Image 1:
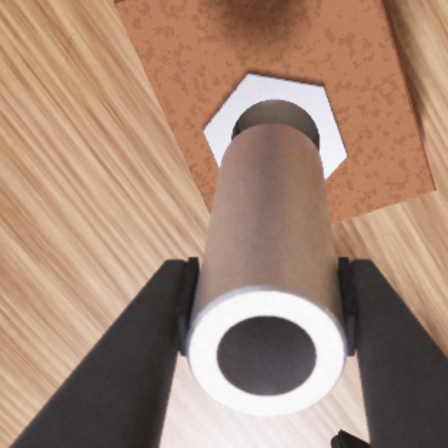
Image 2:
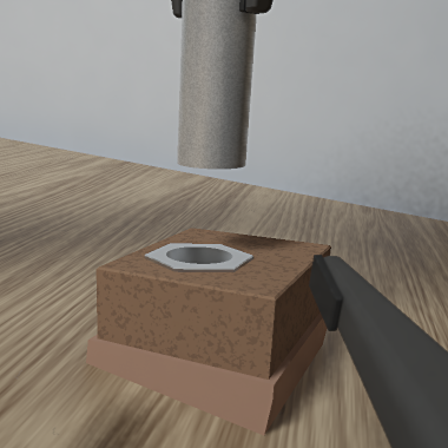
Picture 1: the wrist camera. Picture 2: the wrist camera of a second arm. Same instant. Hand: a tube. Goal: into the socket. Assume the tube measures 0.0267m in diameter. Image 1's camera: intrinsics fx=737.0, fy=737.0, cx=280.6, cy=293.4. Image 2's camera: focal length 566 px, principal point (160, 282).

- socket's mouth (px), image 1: (275, 143)
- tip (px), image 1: (271, 173)
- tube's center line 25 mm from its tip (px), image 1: (270, 215)
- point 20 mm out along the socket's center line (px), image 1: (272, 167)
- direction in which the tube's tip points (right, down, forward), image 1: [0.00, -0.52, 0.85]
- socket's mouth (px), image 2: (199, 254)
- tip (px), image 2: (211, 164)
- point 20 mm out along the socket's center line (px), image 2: (201, 205)
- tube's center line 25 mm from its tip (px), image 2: (214, 96)
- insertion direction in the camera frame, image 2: [-0.02, 0.95, 0.30]
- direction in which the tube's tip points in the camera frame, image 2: [-0.02, 0.94, 0.34]
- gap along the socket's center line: 36 mm
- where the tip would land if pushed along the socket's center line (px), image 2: (207, 253)
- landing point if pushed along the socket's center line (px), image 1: (276, 130)

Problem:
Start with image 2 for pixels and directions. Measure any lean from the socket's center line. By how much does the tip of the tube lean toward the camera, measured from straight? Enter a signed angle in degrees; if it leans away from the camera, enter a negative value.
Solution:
-2°

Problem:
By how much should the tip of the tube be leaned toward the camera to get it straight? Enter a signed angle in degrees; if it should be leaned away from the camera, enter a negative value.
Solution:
2°

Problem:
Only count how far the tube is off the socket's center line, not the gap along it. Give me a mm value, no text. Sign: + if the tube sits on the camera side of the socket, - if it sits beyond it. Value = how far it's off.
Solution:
-3

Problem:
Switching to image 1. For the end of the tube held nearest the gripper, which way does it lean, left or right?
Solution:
right

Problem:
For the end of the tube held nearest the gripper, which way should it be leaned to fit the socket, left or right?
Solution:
left
